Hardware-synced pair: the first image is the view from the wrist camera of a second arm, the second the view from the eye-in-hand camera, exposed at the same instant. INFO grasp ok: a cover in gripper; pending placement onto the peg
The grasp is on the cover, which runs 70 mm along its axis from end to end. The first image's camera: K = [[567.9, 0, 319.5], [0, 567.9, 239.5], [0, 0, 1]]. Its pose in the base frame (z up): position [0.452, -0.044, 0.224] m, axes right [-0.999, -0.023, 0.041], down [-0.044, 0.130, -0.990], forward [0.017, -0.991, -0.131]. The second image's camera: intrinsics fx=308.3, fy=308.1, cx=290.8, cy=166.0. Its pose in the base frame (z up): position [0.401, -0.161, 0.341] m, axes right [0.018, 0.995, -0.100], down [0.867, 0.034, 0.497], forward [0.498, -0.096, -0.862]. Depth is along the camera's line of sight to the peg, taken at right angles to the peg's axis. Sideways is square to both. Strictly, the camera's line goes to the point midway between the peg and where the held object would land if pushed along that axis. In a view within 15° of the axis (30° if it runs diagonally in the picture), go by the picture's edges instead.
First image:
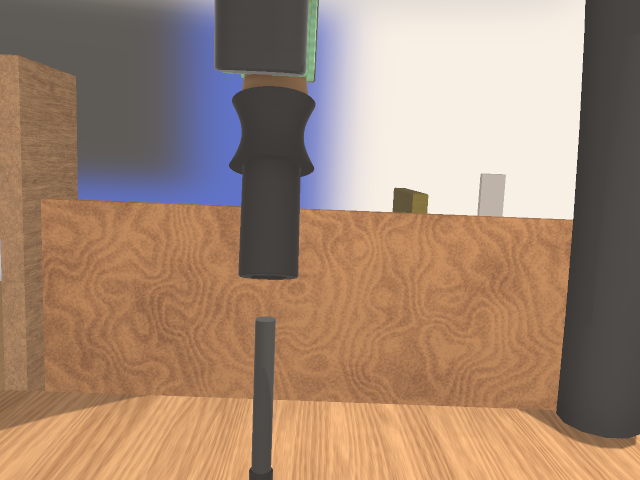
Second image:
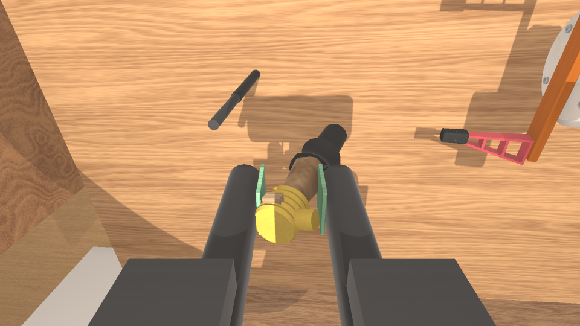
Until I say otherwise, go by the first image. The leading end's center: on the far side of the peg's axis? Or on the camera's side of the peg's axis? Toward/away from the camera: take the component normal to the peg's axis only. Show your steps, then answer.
The first image: leading end at (268, 277), peg at (265, 319)
The second image: leading end at (334, 134), peg at (213, 124)
Let g be the gap along the axis, d the offset away from the first image's camera, and s the offset to the right in the first image
s ≈ 0.4 mm
In the first image it looks 8.3 mm out along the axis: 0.96 g + 0.27 d = 8.3
In the second image it looks 46.9 mm across the axis (right is positive): -0.65 d - 0.76 s = 46.9
Solving: g = 29.1 mm, d = -72.6 mm
Answer: camera's side

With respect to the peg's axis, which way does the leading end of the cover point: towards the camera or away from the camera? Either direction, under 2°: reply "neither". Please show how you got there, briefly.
If it were straight, the cover would be seen about 79° from end-on
It's seen about 96° from end-on
Its back end leans 96 - 79 = 17° away from the camera, so its leading end points towards the camera
Answer: towards

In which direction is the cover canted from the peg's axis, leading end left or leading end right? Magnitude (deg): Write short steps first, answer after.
Leading end at (268, 277)
30 mm back along its center line: (272, 133)
If it were straight, that would be at (272, 124)
The difference has a component of 0.4 px right
At about 5.01 px/mm, that's 0.4 / 5.01 = 0.1 mm
Its back end leans asin(0.1 / 30) = 0° that way
Answer: 0°

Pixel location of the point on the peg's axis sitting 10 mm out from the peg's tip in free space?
(266, 289)

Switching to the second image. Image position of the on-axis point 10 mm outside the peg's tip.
(207, 131)

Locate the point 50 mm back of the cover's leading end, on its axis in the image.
(297, 191)

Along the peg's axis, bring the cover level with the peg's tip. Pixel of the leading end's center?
(333, 114)

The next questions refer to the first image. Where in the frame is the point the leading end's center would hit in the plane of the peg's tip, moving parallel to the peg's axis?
(264, 414)
